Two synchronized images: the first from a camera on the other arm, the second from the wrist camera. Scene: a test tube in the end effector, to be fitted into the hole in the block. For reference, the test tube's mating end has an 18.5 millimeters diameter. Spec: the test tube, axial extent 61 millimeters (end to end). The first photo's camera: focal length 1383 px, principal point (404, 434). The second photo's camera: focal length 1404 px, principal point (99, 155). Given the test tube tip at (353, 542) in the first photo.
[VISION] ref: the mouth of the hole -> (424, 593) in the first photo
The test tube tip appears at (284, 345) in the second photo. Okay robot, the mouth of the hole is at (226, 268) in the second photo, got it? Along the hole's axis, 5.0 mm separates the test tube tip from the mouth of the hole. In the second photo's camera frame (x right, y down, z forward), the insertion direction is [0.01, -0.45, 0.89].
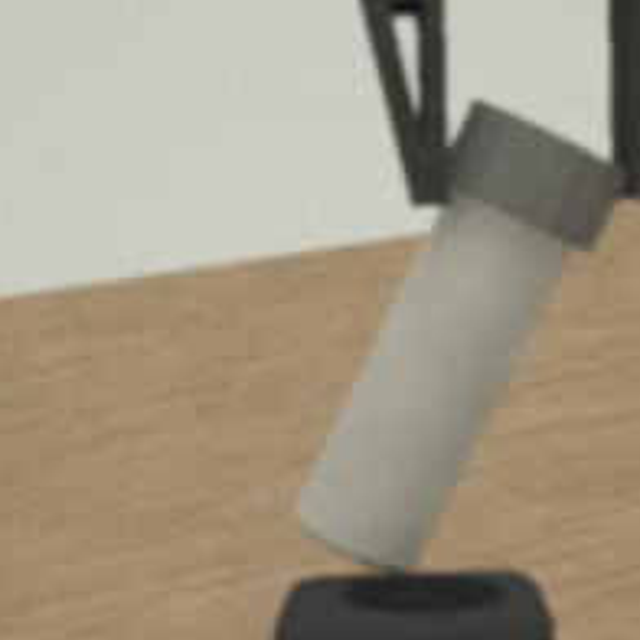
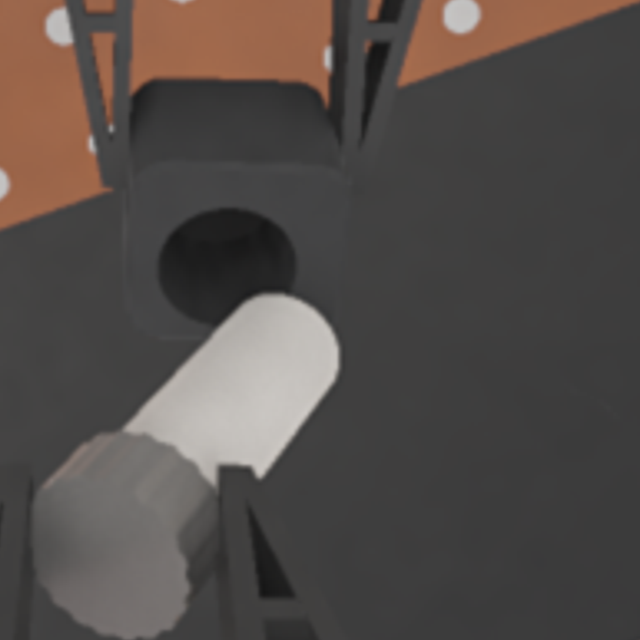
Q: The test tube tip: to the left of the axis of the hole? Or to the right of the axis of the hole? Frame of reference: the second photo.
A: right

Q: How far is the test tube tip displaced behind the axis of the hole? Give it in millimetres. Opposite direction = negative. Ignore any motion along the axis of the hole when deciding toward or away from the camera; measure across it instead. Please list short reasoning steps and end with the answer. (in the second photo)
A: The second photo: leading end at (284, 345), hole at (226, 268)
The first photo: leading end at (353, 542), hole at (424, 593)
Let g be the gap along the axis, d the offset away from the second photo's camera, and s the offset to the right in the second photo
s ≈ 7.1 mm
In the second photo it looks 13.2 mm out along the axis: 0.53 g + 0.85 d - 0.03 s = 13.2
In the first photo it looks 7.3 mm out along the axis: 0.97 g + 0.22 d - 0.05 s = 7.3
Solving: g = 5.0 mm, d = 12.6 mm
=> 12.6

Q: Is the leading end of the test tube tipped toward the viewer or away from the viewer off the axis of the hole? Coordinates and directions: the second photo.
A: away

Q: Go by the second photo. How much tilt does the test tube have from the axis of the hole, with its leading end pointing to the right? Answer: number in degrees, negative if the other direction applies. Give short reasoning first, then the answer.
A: Leading end at (284, 345)
50 mm back along its center line: (144, 511)
If it were straight, that would be at (326, 572)
The difference has a component of 171.0 px to the left
At about 7.86 px/mm, that's 171.0 / 7.86 = 21.8 mm
Its tail end leans asin(21.8 / 50) = 26° that way, so its leading end points to the right
=> 26
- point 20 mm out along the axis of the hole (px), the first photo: (419, 442)
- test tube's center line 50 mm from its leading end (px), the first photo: (514, 214)
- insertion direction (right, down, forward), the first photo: [0.03, 0.99, 0.11]
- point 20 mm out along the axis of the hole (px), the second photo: (236, 340)
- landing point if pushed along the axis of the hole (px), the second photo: (281, 328)
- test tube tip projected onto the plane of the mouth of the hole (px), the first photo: (354, 577)

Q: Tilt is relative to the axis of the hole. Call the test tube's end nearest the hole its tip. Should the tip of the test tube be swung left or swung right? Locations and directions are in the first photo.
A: It should be swung right.

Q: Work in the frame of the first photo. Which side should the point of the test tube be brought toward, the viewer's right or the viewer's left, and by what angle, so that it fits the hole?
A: The viewer's right, 27°
